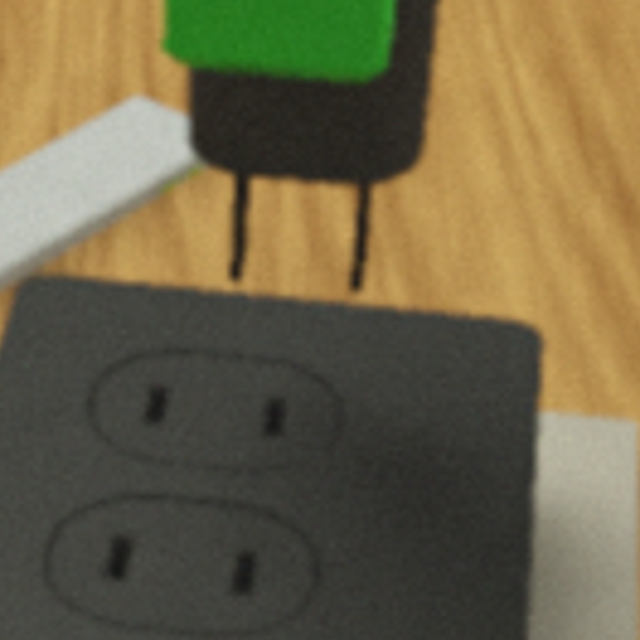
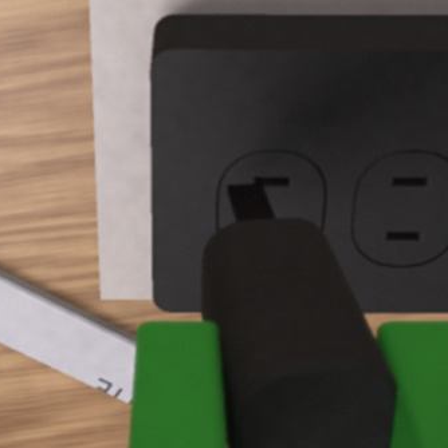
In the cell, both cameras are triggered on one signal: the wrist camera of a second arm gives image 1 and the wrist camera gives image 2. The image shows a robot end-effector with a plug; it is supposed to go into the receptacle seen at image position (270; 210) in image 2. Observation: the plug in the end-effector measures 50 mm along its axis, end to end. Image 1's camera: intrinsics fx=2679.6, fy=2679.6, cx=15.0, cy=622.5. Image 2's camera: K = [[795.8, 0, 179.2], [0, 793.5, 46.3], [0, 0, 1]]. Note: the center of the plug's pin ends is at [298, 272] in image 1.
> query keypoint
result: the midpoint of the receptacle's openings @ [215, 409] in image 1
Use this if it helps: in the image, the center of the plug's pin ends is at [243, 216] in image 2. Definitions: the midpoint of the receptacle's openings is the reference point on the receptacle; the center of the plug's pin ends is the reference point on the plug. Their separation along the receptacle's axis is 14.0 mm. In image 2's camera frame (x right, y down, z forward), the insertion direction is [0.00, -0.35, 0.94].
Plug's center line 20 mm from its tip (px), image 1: [308, 114]
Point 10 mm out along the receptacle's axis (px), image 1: [219, 331]
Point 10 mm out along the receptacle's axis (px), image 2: [276, 238]
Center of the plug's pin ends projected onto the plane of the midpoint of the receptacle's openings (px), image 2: [237, 178]
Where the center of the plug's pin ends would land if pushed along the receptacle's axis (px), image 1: [289, 381]
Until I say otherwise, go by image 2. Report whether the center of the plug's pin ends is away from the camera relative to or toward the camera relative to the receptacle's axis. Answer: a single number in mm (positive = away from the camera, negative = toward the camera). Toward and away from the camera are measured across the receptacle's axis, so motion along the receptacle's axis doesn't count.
-8.5
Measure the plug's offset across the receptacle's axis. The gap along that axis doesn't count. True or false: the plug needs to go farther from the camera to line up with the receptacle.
True
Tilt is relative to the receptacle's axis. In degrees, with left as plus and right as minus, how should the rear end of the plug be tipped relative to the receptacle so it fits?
+6°
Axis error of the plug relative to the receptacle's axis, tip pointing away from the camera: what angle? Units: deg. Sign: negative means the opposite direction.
-1
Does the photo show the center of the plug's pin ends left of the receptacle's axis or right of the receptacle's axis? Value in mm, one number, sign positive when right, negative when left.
-5.5
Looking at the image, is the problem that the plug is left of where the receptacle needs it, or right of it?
It's left of it.
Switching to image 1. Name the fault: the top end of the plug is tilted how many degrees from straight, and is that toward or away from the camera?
6 degrees toward the camera
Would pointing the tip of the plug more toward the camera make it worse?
No
